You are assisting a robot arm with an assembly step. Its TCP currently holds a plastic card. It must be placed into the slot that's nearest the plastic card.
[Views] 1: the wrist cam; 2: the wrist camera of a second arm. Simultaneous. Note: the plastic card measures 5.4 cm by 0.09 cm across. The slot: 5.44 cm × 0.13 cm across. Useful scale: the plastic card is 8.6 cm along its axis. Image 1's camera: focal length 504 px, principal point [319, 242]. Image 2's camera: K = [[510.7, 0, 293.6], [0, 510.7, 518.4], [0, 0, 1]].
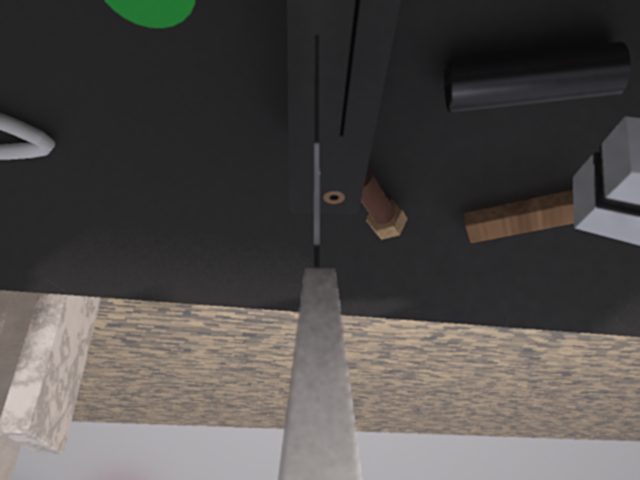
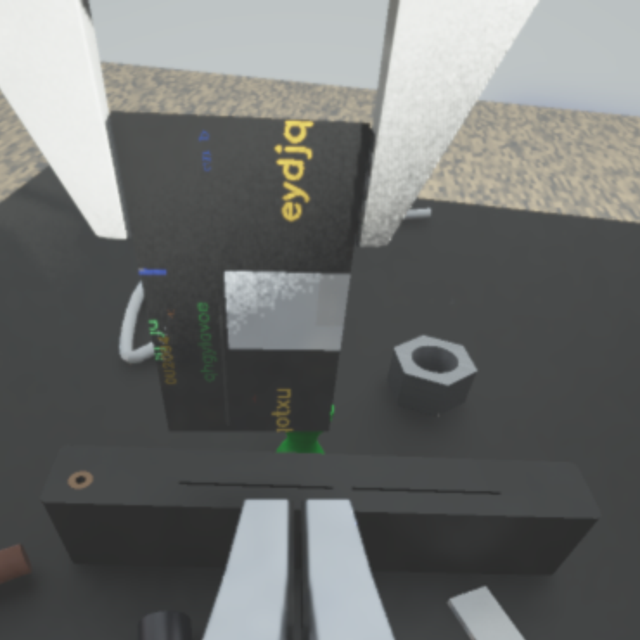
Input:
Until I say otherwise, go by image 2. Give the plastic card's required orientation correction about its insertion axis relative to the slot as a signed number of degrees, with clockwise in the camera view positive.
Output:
3°
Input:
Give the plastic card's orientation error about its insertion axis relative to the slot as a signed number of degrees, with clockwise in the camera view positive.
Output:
-3°
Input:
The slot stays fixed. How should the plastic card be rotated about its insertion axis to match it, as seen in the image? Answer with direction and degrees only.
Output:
clockwise 3 degrees
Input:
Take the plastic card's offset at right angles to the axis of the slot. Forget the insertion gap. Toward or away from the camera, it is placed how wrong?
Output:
Too far away from the camera
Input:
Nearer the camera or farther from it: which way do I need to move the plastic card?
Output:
Nearer the camera.
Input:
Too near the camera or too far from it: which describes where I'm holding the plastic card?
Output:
Too far from it.
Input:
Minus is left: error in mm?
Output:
-2.0 mm
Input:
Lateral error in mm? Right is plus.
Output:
-2.0 mm
